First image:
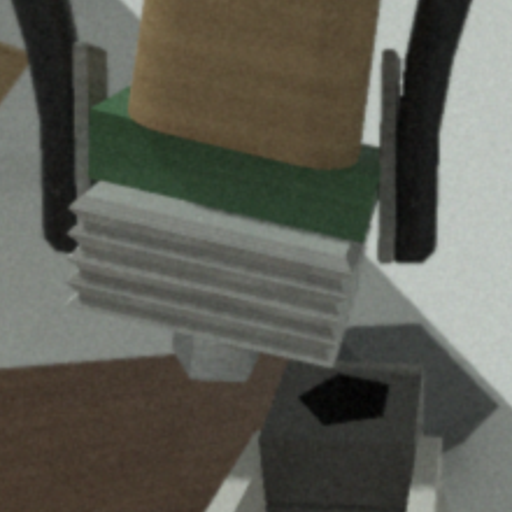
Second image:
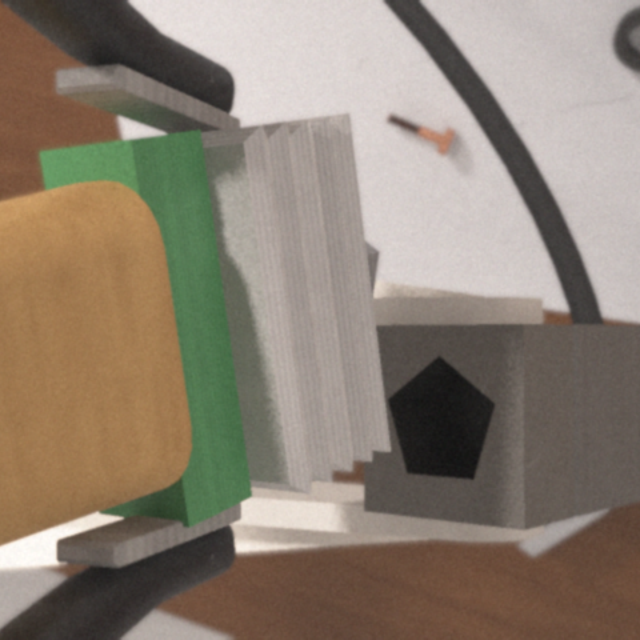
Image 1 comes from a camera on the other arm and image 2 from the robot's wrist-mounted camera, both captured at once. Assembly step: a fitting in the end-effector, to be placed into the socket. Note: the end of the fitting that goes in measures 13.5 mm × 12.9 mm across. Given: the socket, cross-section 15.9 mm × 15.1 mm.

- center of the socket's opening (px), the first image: (346, 398)
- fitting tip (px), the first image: (216, 360)
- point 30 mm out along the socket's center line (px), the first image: (339, 233)
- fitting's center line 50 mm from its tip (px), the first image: (261, 37)
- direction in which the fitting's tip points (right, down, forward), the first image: [-0.23, 0.86, 0.45]
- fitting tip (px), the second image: (338, 270)
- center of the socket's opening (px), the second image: (439, 422)
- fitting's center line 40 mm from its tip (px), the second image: (94, 343)
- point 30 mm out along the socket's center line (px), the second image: (282, 438)
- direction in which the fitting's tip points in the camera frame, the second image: [0.62, -0.21, 0.75]
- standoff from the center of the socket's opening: 11 mm
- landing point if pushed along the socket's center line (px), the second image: (391, 273)
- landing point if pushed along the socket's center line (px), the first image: (224, 419)

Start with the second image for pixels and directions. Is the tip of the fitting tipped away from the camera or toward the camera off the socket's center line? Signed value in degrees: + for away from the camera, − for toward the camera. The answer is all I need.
1

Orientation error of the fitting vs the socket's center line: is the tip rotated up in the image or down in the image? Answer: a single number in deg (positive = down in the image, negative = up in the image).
-12

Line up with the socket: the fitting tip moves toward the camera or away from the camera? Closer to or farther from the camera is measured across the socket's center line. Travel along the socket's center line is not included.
toward

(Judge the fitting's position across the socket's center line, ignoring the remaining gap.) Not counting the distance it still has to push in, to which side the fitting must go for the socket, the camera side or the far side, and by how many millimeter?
To the camera side, 7 mm.
